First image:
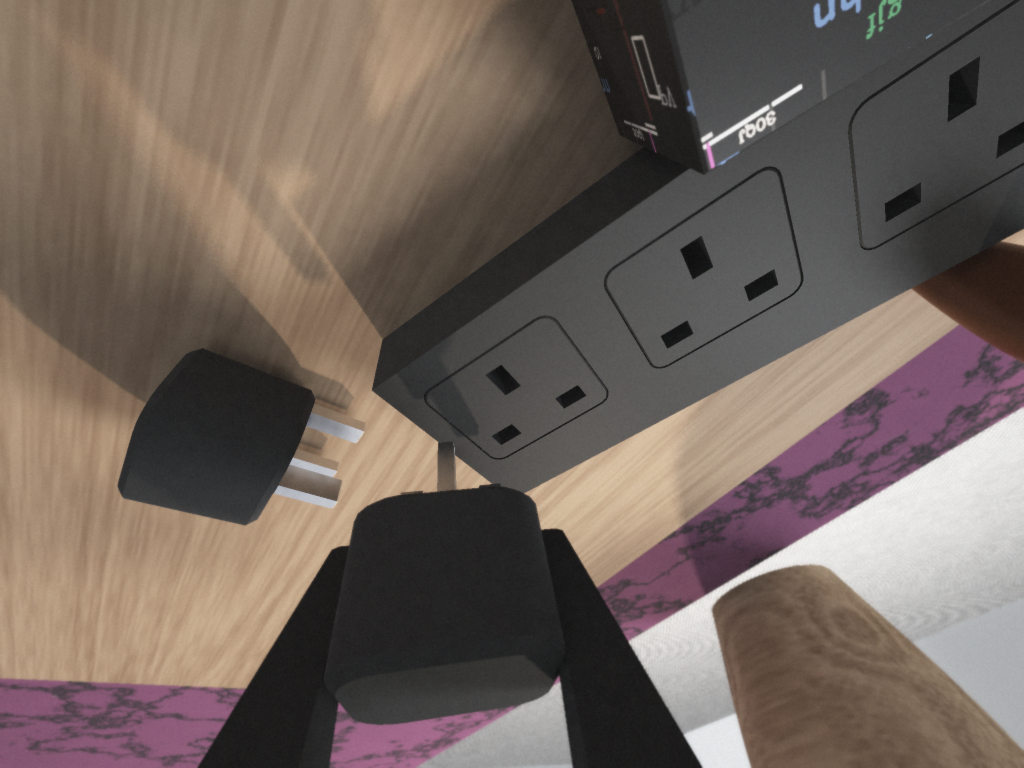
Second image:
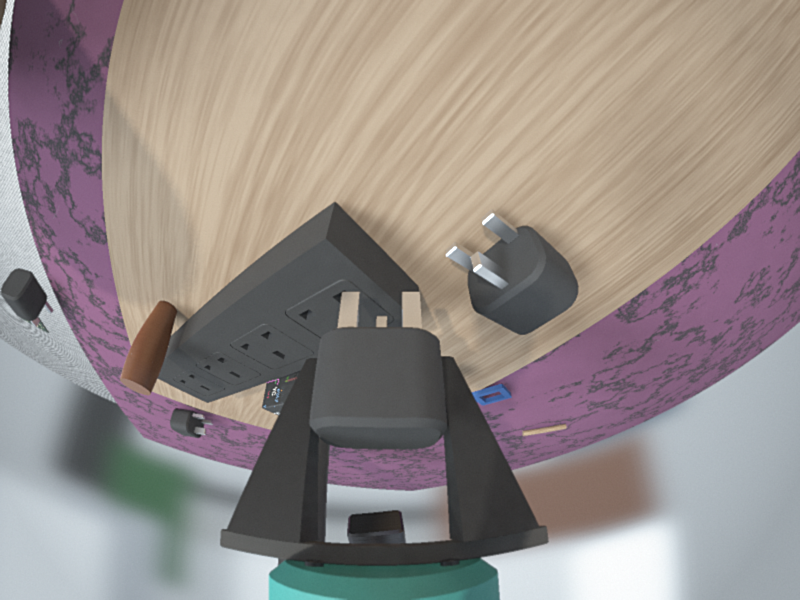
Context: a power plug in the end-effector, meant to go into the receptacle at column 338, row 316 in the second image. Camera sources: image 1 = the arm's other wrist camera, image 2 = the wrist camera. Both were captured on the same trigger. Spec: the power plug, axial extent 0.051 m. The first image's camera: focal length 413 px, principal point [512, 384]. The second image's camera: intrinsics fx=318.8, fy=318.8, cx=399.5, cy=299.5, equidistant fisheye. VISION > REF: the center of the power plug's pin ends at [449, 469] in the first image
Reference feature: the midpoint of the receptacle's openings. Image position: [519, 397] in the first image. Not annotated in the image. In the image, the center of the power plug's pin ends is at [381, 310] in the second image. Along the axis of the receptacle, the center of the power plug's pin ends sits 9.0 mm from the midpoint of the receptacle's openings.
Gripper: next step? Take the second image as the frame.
Turn the power plug 36 deg counterclockwise, as seen from its rear end. Shift the power plug 18 mm left and 19 mm away from the camera. Then slide it straight in.
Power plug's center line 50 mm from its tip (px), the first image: [451, 685]
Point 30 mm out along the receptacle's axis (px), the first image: [539, 486]
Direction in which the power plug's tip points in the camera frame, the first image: [-0.13, -0.62, 0.77]
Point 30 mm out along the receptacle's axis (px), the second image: [331, 376]
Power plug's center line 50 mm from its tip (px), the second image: [378, 436]
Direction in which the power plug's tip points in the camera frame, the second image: [-0.01, -0.77, 0.64]
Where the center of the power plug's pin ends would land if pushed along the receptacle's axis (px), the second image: [382, 292]
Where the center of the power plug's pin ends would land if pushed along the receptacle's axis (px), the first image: [448, 445]

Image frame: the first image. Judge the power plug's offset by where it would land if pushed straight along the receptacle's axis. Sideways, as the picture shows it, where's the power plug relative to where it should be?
Too far left

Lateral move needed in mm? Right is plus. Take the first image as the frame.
21 mm

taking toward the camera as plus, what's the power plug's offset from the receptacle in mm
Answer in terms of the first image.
-16 mm

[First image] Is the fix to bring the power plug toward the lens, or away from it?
Toward the lens, 16 mm.
